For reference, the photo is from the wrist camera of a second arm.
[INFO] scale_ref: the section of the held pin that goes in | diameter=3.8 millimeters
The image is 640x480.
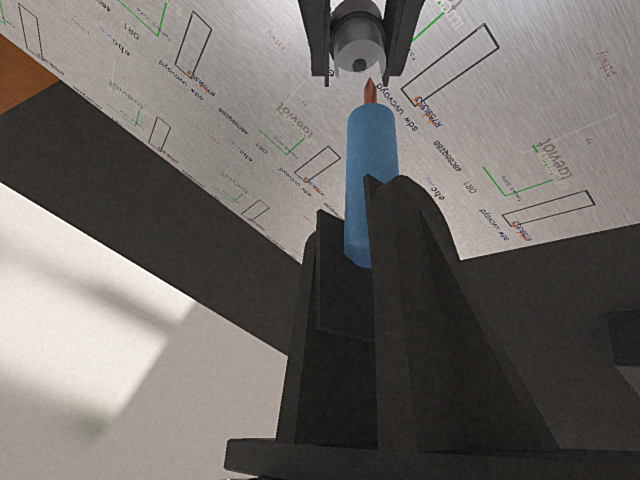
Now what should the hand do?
Swing the held pin's back end 4 deg to the right and 3 deg toward the viewer, pivoting on its tip. Shift the held pin 2.4 mm to the left and 3.2 mm toward the viewer. Then slide it straight in.
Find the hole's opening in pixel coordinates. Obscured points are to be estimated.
[360, 67]
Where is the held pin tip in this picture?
[369, 77]
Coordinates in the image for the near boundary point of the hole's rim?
[358, 59]
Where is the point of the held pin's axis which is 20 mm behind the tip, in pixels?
[370, 124]
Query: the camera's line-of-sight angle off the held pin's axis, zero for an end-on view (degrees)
34 deg
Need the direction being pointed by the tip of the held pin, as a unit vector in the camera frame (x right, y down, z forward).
[0.06, -0.88, 0.47]
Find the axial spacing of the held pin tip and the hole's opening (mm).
1.1 mm
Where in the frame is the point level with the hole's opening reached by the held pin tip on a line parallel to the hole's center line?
[369, 75]
